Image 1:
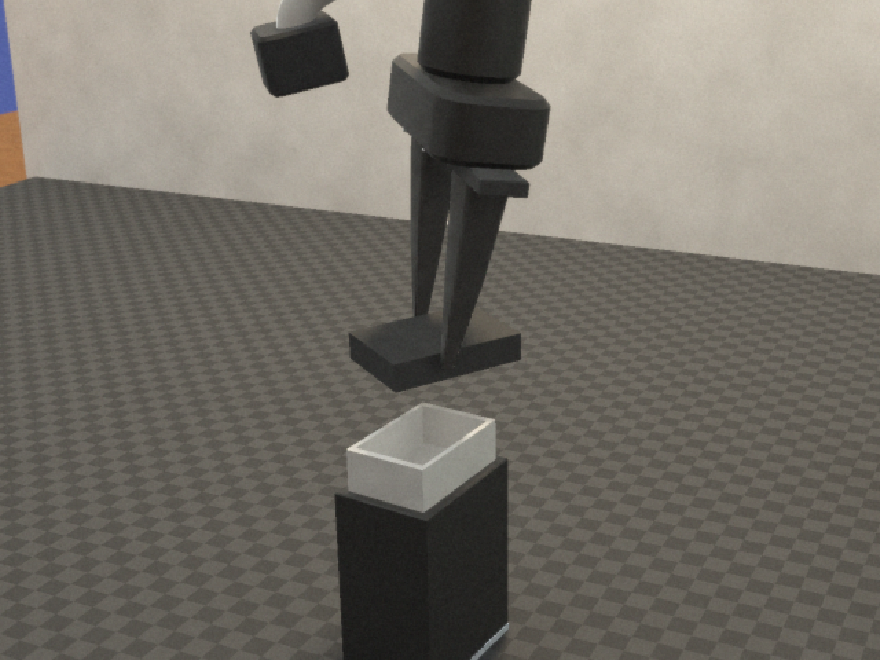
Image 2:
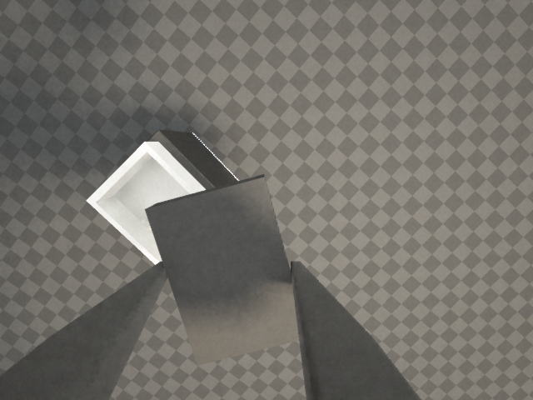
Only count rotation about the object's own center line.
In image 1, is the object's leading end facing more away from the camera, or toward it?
away
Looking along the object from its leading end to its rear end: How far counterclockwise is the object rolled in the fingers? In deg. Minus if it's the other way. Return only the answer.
-15
